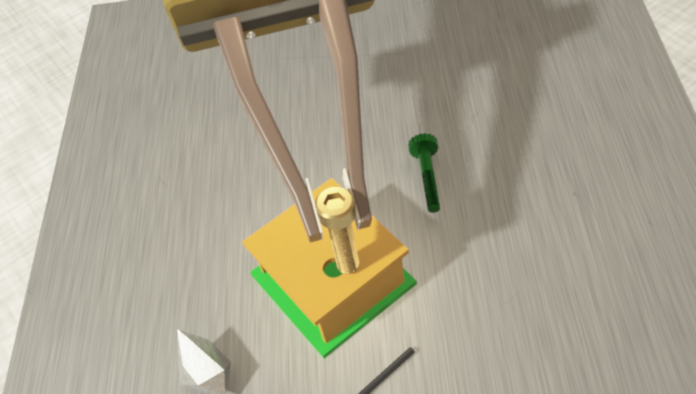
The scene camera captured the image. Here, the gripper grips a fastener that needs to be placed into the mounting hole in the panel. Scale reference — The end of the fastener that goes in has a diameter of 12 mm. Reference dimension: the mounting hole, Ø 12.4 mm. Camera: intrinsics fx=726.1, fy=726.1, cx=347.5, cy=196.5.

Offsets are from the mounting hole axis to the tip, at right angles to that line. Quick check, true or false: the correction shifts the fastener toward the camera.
False
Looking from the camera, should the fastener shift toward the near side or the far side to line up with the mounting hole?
Far side
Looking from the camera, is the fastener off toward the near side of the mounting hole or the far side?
Near side
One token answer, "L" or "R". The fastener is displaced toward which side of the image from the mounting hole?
R
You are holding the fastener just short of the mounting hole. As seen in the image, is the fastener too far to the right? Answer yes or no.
Yes
